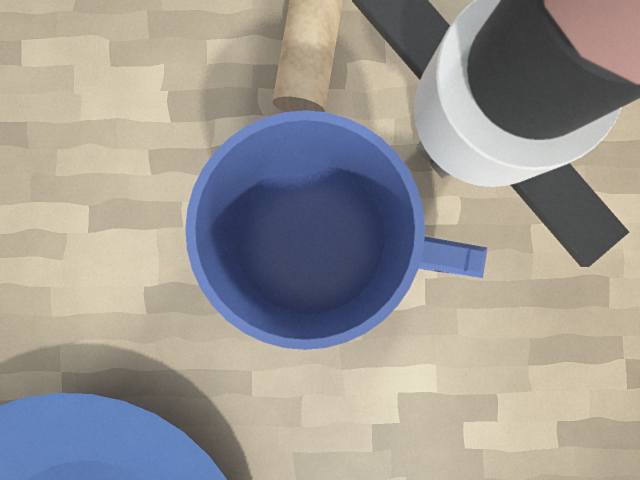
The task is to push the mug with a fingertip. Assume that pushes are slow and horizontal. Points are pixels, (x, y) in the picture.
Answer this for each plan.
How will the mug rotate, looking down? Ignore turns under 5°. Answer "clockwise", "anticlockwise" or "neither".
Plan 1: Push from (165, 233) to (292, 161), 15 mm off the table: clockwise
